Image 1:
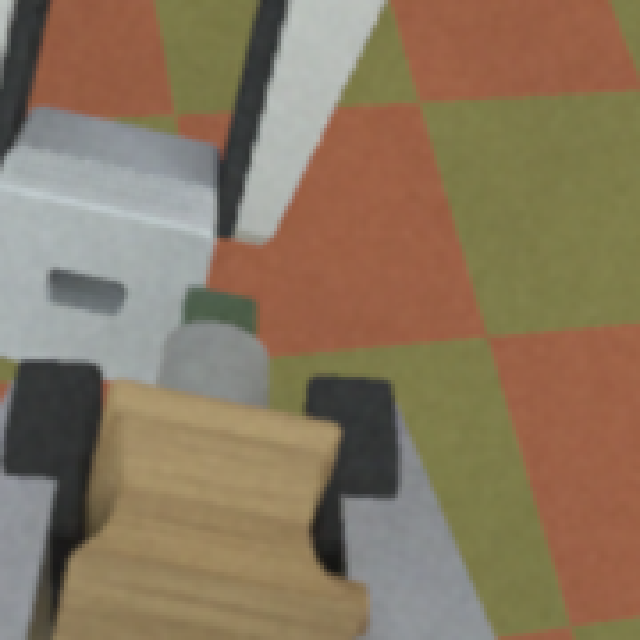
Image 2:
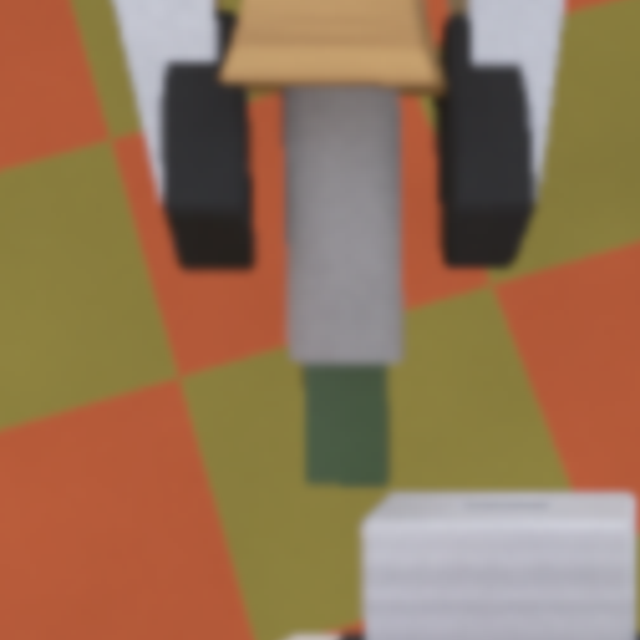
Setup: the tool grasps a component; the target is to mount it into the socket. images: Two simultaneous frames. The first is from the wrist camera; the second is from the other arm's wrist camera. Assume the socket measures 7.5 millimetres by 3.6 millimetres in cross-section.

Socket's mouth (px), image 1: [85, 292]
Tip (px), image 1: [219, 303]
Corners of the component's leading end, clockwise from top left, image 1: [187, 283], [258, 298], [252, 324], [181, 309]
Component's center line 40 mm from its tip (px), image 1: [196, 589]
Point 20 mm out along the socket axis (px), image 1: [53, 404]
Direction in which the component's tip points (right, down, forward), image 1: [0.07, -0.30, 0.95]
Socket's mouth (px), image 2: [504, 505]
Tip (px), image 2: [348, 484]
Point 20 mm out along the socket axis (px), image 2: [500, 254]
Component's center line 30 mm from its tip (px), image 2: [340, 92]
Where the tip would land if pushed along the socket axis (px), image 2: [349, 511]
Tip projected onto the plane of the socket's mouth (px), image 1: [220, 293]

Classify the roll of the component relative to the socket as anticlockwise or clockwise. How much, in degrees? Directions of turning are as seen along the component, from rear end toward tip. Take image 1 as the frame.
Anticlockwise, 1°

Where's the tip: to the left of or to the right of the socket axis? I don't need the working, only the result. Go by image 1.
Right

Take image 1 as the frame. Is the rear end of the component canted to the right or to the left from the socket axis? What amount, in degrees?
Left, 1°

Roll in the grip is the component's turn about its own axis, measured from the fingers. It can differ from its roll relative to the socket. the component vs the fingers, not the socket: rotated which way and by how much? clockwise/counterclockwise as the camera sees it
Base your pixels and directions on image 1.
clockwise, 9°

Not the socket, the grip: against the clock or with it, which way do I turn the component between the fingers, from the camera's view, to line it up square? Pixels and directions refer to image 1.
against

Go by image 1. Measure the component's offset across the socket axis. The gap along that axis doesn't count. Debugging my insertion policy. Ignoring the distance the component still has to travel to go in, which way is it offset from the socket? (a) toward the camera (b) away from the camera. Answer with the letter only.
a

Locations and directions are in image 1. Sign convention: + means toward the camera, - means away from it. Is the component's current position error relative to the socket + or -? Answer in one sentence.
The error is +.

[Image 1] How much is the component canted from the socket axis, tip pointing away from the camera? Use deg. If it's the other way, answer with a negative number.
0
